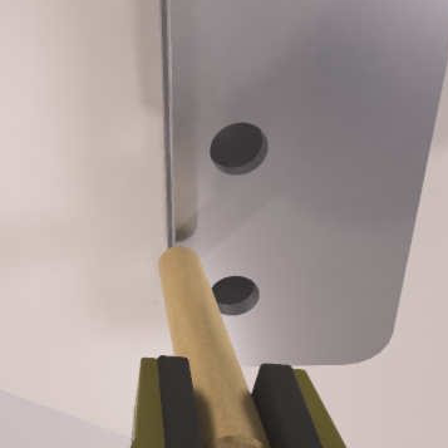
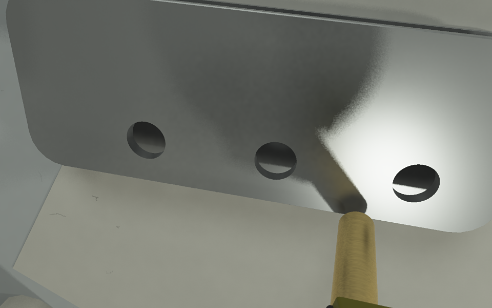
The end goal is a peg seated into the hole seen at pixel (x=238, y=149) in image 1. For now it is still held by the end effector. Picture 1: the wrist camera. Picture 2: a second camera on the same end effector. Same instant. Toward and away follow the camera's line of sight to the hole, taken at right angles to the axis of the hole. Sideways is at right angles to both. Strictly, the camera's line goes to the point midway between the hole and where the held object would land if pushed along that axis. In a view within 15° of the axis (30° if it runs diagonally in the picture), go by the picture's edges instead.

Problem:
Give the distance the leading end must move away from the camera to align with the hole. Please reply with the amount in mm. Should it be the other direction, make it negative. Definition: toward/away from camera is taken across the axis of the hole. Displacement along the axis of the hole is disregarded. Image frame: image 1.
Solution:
-30.3
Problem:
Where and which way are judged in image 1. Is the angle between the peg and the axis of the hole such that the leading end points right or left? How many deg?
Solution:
Left, 2°
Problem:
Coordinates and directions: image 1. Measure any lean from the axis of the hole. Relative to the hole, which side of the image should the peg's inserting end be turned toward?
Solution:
Right
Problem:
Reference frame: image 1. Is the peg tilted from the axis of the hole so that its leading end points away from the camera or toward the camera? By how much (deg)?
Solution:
Away, 7°
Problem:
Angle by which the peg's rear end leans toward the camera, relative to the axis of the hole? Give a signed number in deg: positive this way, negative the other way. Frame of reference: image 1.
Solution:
7
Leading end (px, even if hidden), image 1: [179, 264]
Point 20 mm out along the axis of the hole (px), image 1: [256, 175]
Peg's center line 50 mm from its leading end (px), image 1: [207, 367]
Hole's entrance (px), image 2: [275, 161]
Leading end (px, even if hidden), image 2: [356, 225]
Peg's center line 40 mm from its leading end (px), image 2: [354, 294]
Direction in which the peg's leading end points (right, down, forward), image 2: [0.29, -0.41, 0.86]
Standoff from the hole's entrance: 7.2 mm
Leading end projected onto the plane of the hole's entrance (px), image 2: [354, 215]
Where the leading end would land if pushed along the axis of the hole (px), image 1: [176, 252]
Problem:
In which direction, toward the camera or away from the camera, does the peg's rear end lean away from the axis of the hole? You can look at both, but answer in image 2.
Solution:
Toward
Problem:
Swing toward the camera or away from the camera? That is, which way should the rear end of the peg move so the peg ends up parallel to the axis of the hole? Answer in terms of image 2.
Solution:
Away
